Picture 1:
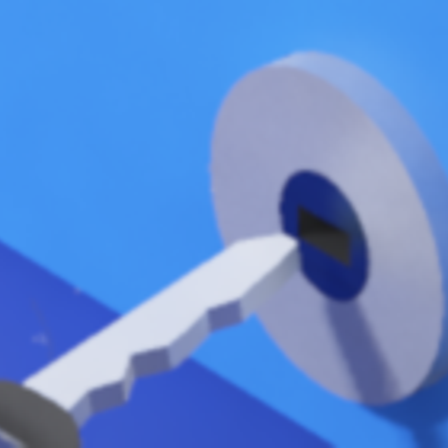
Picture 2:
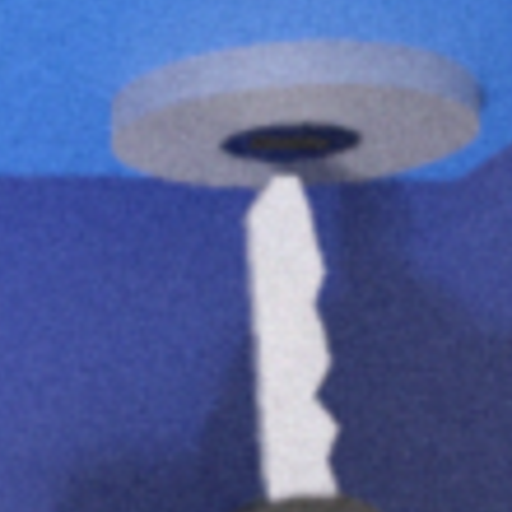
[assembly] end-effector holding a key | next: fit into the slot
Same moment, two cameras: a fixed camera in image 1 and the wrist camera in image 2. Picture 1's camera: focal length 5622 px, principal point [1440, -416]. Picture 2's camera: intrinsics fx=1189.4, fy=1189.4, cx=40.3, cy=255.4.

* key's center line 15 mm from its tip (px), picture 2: [293, 347]
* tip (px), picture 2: [281, 179]
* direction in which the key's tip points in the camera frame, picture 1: [0.60, -0.41, 0.69]
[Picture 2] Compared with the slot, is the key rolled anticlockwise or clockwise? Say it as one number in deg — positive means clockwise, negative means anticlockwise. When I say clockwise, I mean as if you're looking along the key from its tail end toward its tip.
0
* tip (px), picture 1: [290, 250]
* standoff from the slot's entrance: 3.2 mm
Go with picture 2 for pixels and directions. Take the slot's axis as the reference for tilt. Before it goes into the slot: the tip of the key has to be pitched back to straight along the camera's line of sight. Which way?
Away from the lens
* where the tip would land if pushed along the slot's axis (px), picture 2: [280, 144]
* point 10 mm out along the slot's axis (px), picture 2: [294, 253]
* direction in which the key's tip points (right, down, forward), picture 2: [-0.06, -1.00, 0.05]
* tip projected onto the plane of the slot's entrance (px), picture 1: [319, 238]
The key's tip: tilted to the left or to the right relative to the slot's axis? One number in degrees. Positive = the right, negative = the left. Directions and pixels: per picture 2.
-2
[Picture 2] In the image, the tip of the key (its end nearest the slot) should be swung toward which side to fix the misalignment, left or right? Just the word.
right
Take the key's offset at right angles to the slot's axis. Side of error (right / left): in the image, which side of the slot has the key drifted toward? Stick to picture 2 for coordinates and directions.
Left
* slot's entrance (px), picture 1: [324, 235]
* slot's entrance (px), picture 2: [290, 143]
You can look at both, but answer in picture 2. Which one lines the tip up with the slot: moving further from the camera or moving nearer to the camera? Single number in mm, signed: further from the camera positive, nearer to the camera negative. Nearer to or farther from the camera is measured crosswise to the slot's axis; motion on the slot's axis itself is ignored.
-0.4
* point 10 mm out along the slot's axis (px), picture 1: [234, 275]
